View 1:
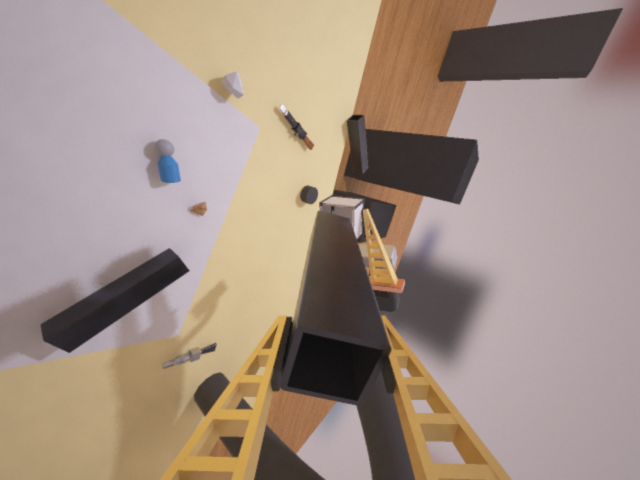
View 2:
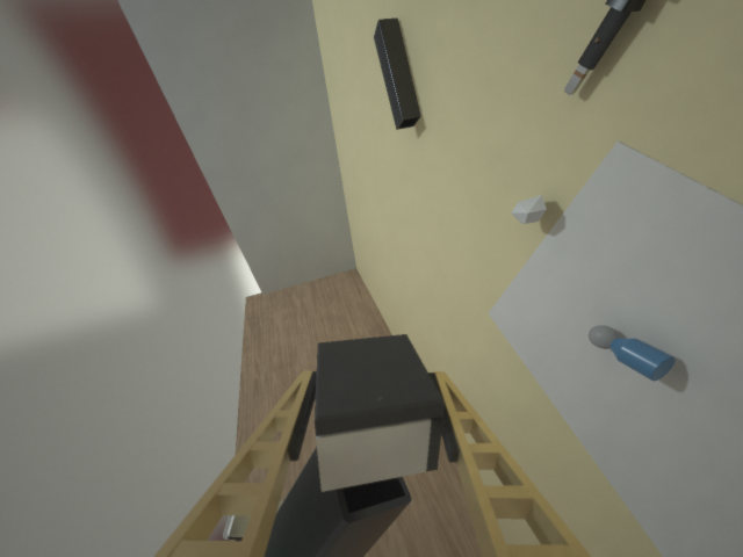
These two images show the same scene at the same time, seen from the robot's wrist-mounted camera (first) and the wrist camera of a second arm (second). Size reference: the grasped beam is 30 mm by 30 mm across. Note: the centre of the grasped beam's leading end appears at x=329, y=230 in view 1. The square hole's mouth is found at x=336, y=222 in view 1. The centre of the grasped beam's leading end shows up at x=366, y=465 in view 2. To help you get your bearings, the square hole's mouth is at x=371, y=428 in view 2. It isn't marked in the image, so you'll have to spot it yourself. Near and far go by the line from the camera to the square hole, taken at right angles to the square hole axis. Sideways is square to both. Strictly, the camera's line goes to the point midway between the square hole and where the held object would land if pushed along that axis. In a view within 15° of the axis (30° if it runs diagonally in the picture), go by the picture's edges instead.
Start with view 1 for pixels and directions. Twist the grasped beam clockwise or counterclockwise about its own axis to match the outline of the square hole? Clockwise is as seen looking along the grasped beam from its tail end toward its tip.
Counterclockwise

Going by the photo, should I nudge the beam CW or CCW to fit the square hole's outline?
Nudge it 16° CCW.

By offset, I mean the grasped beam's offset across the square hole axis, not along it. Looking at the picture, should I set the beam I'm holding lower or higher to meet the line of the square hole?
higher

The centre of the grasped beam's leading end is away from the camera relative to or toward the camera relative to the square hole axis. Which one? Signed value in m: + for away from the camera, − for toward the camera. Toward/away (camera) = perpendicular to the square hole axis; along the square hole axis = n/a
-0.0016

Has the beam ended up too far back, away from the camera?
No

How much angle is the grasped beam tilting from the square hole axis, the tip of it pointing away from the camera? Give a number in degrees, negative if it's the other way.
23

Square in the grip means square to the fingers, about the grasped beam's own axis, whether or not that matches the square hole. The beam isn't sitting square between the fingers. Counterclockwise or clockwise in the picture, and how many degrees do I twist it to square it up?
Counterclockwise, 16°

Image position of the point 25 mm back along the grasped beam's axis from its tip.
x=330, y=241

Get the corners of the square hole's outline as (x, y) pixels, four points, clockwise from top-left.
x=321, y=205, x=352, y=208, x=351, y=239, x=322, y=234

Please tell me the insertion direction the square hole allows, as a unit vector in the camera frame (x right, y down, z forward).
[0.48, -0.42, 0.77]

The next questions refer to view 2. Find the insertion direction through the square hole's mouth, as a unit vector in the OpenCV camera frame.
[-0.01, -0.94, -0.33]

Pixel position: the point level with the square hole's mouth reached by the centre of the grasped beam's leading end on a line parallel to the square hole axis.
x=365, y=429

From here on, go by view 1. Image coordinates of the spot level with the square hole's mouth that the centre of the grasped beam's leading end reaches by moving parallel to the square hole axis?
x=338, y=222

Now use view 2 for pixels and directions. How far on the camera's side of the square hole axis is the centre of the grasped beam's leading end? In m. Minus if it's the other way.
0.0005
